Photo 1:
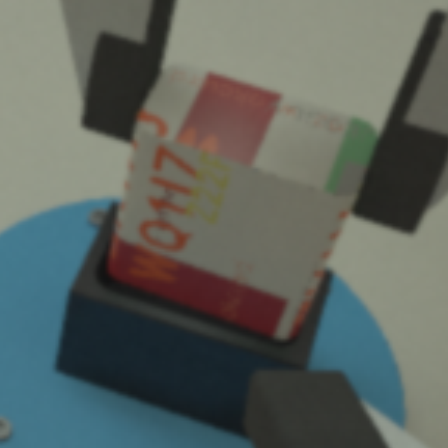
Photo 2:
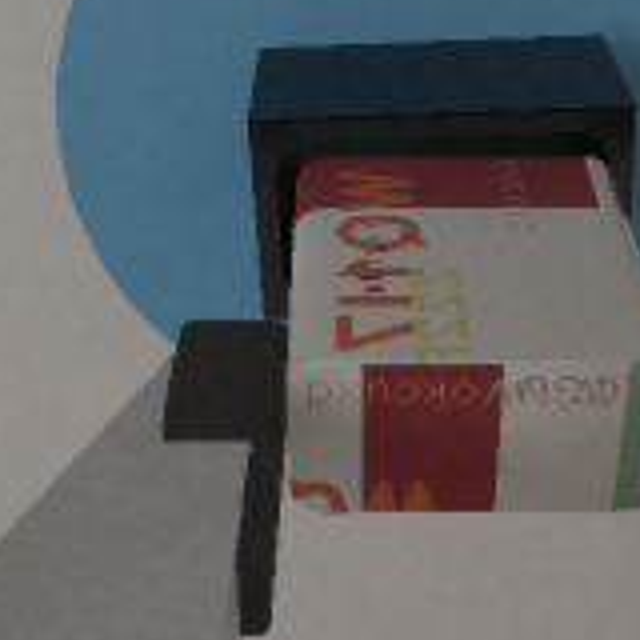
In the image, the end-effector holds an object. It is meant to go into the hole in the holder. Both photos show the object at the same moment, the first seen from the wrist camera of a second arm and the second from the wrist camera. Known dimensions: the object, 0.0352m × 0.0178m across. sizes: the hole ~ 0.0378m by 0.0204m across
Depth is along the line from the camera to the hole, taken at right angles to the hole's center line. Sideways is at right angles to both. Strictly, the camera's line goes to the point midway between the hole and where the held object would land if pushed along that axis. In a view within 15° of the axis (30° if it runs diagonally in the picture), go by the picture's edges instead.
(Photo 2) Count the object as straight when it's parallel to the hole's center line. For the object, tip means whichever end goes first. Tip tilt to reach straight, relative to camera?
4° away from the camera.
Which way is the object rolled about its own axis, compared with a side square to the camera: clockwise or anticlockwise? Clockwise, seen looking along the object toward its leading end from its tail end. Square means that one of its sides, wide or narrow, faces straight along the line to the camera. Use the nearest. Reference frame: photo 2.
Clockwise
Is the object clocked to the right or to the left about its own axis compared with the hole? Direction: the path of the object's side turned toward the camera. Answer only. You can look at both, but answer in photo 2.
Right
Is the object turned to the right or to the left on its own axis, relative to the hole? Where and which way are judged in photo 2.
Right
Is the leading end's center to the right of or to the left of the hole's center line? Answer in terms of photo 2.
Right
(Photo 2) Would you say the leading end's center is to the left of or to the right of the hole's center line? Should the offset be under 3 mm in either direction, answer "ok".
ok
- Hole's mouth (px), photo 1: (203, 279)
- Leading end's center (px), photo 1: (211, 273)
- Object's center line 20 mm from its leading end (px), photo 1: (234, 199)
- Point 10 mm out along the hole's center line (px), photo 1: (215, 241)
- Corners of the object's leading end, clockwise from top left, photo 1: (136, 207), (319, 272), (293, 344), (102, 274)
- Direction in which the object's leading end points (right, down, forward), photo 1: [-0.01, 0.60, 0.80]
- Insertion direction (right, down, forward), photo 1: [-0.03, 0.66, 0.75]
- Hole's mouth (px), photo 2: (443, 218)
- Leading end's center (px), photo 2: (452, 226)
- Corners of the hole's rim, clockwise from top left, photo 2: (273, 143), (611, 130), (603, 289), (285, 301)
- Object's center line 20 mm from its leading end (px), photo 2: (466, 330)
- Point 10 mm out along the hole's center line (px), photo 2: (448, 260)
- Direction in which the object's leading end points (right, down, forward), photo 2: [-0.01, -0.53, 0.85]
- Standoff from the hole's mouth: 2.1 mm
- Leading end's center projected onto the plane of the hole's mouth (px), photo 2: (451, 218)
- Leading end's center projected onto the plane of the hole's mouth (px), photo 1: (209, 281)
